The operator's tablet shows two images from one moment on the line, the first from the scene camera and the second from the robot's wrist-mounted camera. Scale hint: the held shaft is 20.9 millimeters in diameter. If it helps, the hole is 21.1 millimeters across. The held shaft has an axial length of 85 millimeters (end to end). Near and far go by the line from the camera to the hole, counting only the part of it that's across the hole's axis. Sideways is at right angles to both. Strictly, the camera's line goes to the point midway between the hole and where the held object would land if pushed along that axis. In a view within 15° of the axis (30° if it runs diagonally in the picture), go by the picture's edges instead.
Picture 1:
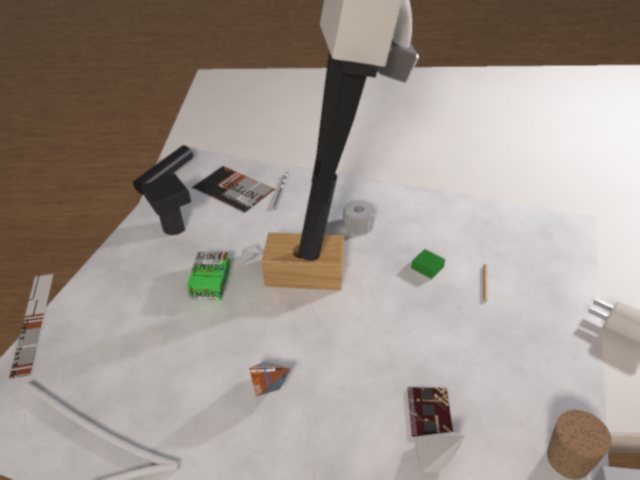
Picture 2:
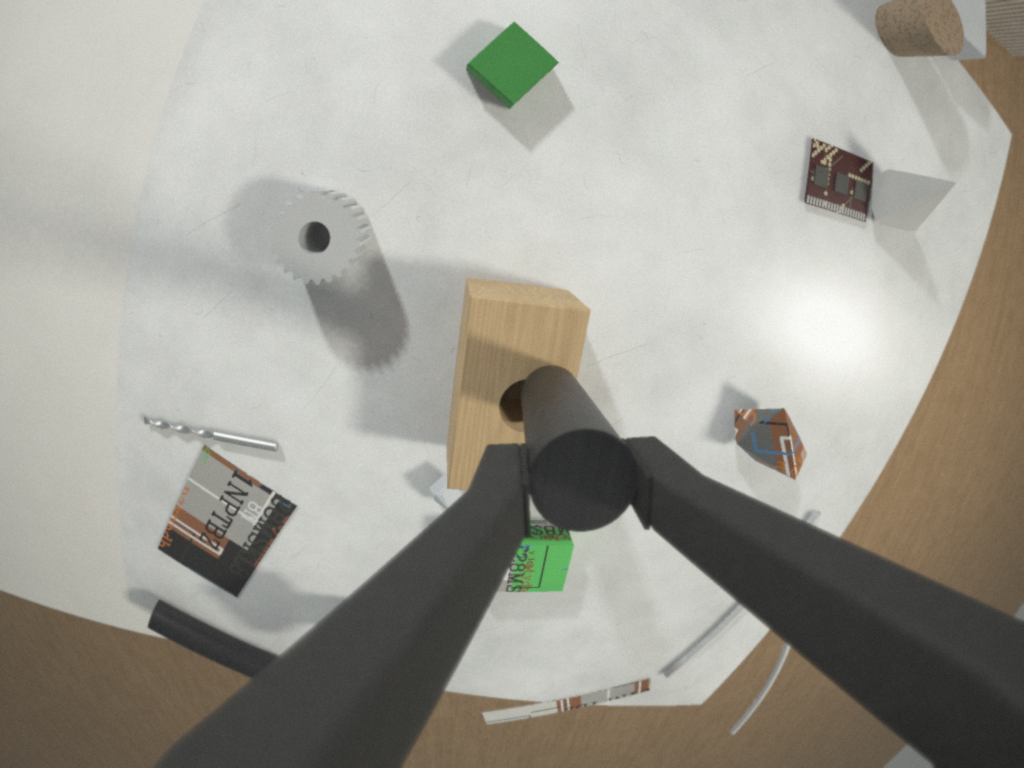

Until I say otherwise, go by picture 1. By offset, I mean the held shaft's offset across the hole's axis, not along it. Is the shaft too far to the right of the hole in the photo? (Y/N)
Y

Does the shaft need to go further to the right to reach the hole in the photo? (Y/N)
N

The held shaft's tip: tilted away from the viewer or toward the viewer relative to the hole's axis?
toward

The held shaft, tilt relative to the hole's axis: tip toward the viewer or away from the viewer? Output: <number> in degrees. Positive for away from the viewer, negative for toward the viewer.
-7

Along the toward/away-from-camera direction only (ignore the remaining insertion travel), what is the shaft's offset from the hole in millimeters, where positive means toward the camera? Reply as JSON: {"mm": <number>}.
{"mm": 7.4}

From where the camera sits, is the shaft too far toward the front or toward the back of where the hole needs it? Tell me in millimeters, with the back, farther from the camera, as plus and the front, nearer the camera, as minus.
-7.4 mm

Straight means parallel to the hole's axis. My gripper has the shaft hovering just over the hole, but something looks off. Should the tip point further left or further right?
Further right.

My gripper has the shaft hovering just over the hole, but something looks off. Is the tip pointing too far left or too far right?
Too far left.
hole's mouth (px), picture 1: (303, 251)
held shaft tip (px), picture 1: (308, 254)
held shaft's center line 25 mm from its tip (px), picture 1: (313, 232)
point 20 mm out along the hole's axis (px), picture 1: (302, 235)
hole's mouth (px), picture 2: (528, 406)
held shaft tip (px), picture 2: (550, 394)
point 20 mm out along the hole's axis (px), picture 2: (537, 431)
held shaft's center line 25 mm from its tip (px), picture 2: (556, 410)
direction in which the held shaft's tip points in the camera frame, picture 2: [0.00, -0.17, 0.99]
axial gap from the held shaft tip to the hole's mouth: 2.7 mm
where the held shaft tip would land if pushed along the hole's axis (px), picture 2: (549, 391)
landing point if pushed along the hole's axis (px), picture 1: (309, 256)
